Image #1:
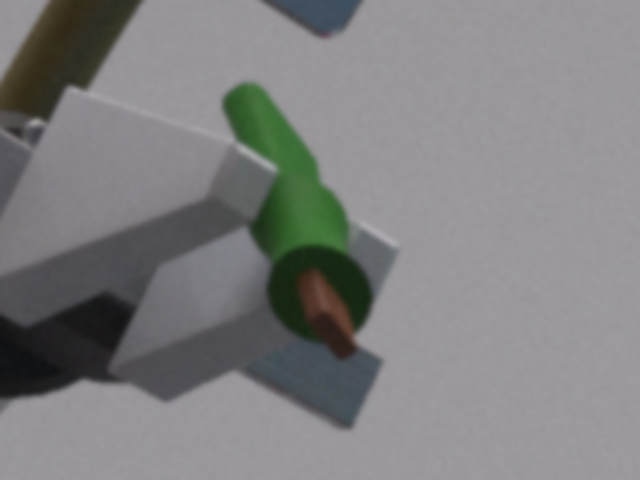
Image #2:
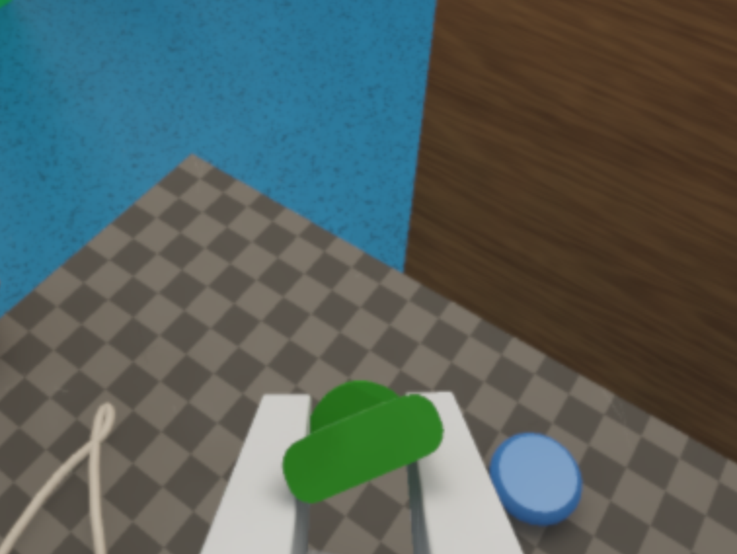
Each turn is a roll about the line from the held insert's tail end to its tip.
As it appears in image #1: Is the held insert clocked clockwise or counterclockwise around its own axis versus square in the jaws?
Clockwise

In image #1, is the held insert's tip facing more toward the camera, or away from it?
Toward

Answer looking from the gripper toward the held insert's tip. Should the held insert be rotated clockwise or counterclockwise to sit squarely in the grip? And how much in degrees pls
Clockwise, 21°

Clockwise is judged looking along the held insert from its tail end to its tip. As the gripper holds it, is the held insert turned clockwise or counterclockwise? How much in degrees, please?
Counterclockwise, 21°
